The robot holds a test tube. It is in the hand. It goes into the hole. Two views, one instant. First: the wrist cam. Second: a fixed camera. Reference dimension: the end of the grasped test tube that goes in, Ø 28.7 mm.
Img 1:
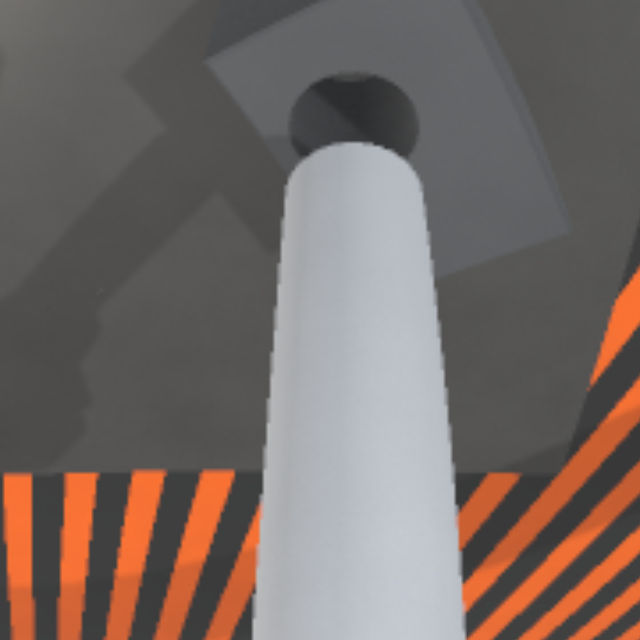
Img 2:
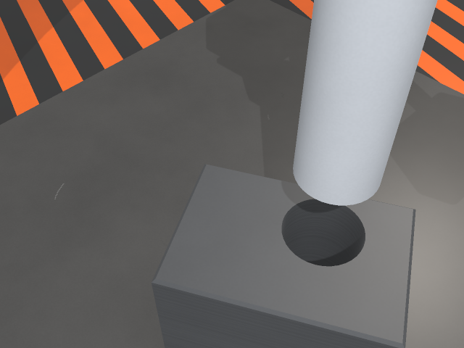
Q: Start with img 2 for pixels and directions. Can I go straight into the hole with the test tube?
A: Yes. It's lined up and straight, so push it straight in.
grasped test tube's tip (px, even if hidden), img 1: (353, 197)
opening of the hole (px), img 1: (354, 128)
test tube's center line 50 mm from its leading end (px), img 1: (357, 360)
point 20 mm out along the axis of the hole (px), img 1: (355, 170)
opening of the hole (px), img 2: (323, 230)
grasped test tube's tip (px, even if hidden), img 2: (336, 173)
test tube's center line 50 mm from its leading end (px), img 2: (364, 43)
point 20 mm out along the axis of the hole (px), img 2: (330, 195)
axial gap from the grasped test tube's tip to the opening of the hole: 30.8 mm
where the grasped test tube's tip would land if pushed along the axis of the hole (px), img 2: (324, 229)
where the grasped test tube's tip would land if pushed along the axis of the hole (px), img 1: (351, 128)
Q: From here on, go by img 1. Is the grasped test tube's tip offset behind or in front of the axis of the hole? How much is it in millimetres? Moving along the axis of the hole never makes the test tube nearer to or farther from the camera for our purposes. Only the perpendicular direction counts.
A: 0.0 mm
